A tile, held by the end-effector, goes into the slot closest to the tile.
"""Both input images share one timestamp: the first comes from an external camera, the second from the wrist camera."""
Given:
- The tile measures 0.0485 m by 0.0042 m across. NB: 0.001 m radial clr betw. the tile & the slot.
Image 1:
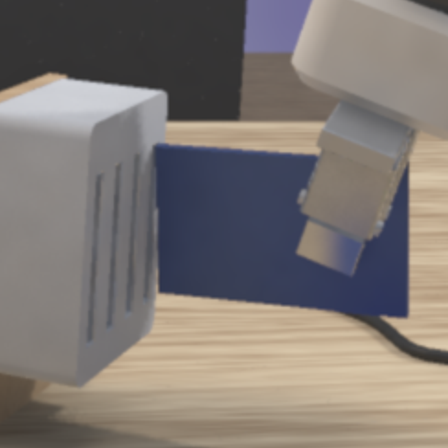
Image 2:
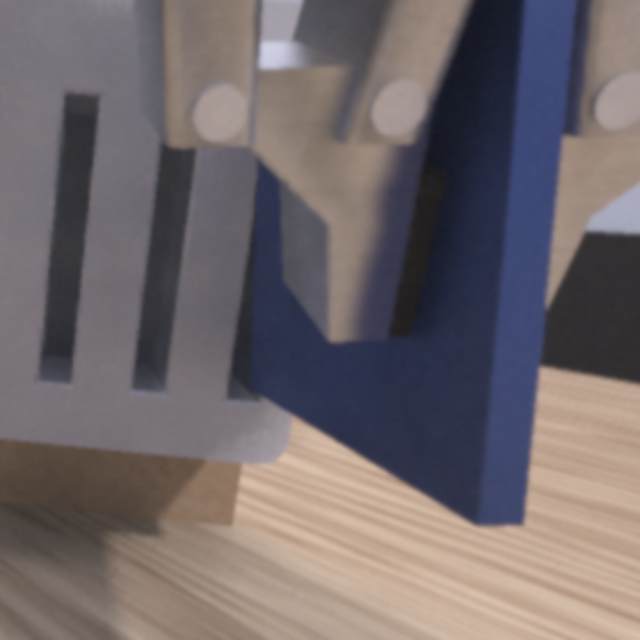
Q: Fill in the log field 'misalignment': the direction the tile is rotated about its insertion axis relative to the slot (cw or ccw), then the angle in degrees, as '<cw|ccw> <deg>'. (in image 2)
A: ccw 7
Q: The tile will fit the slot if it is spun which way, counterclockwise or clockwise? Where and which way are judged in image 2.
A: clockwise
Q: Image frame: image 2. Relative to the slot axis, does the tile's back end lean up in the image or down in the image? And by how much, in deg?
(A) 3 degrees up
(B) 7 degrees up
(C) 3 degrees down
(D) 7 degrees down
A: A
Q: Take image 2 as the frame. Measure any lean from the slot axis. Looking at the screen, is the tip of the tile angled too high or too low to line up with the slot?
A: Too low
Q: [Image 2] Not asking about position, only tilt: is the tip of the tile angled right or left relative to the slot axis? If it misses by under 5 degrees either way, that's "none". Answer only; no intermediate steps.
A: none
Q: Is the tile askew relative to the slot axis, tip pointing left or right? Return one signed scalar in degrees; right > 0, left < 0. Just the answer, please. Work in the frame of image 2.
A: -3
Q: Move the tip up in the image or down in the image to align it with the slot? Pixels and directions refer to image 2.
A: Down
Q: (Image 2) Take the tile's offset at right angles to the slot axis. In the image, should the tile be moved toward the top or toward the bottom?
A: Bottom
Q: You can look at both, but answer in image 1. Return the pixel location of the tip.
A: (158, 218)
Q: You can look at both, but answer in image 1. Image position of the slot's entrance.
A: (151, 223)
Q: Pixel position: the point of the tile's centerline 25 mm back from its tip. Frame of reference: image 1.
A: (236, 225)
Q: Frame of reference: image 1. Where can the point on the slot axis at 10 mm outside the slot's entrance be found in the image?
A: (181, 227)
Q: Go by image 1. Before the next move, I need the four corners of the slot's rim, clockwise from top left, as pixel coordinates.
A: (152, 146), (159, 143), (149, 298), (143, 303)
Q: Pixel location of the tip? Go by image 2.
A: (266, 250)
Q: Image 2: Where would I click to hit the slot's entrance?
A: (265, 262)
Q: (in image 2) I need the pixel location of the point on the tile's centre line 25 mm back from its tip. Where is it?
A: (314, 249)
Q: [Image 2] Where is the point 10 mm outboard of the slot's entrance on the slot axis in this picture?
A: (278, 265)
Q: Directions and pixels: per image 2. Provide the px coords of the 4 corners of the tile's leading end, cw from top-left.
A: (258, 102), (283, 101), (274, 389), (250, 389)
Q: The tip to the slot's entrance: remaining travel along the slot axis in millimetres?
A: 2.4 mm
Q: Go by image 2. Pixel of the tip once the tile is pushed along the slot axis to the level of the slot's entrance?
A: (263, 250)
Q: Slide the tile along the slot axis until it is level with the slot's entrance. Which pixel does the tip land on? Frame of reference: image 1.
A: (151, 217)
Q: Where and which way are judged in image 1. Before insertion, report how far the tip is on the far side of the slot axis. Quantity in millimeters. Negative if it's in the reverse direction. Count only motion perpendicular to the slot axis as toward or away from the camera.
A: -1.1
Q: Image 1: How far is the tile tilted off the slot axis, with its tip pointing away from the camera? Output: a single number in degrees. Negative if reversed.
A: -2
